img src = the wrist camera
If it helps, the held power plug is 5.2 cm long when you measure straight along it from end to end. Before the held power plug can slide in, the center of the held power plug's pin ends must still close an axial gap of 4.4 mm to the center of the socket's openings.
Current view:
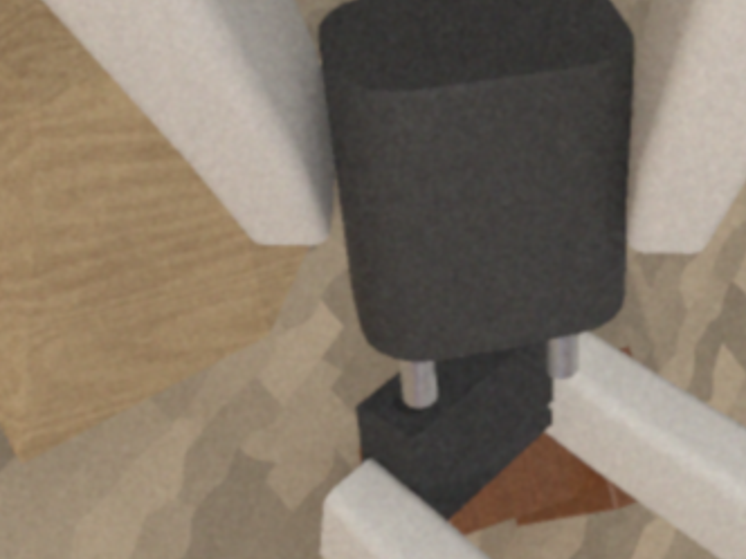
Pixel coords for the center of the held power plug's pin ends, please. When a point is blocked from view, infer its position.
(492, 384)
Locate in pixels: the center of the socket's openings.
(458, 361)
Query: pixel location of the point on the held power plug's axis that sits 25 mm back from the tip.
(484, 231)
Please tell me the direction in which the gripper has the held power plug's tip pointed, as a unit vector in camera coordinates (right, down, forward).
[0.00, 0.78, 0.62]
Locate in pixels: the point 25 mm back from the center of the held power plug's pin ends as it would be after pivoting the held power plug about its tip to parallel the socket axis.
(489, 238)
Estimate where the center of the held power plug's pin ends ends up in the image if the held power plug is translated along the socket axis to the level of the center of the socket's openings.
(492, 407)
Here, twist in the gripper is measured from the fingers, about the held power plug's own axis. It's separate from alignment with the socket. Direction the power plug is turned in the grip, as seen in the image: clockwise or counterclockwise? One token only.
counterclockwise
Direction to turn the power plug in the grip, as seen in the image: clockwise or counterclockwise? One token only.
clockwise
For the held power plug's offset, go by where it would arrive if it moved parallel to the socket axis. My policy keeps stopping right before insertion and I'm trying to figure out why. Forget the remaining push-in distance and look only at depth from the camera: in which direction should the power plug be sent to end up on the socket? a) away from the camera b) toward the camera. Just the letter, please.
a
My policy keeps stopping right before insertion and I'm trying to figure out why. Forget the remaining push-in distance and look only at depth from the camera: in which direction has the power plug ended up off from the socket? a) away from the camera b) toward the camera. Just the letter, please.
b
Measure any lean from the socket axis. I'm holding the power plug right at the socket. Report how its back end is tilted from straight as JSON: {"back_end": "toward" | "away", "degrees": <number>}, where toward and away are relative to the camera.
{"back_end": "away", "degrees": 3}
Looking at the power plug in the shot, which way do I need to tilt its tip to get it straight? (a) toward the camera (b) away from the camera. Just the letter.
b
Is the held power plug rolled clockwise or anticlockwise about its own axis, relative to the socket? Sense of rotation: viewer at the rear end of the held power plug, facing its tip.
clockwise
